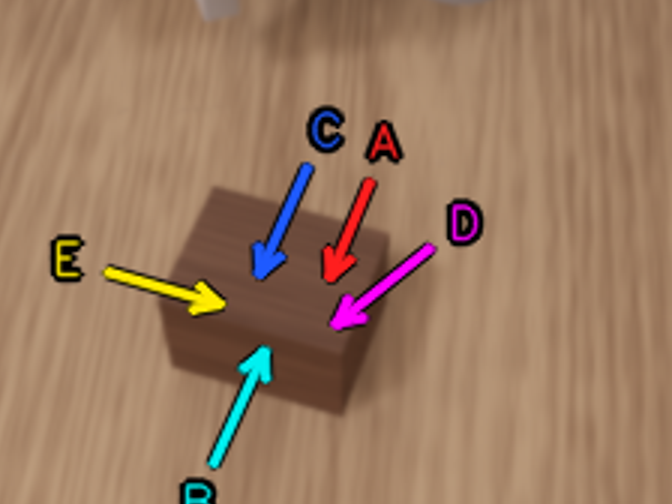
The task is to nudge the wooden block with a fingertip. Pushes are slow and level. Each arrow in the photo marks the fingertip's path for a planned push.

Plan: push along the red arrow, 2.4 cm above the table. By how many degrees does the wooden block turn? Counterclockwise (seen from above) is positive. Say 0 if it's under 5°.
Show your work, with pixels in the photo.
The push goes from (369, 182) to (330, 277).
In the photo, it goes mostly down.
The center of mass is at (277, 301).
The push's line passes right of the center of mass.
Pushing down, right of the center of mass, turns it clockwise.
Answer: -23
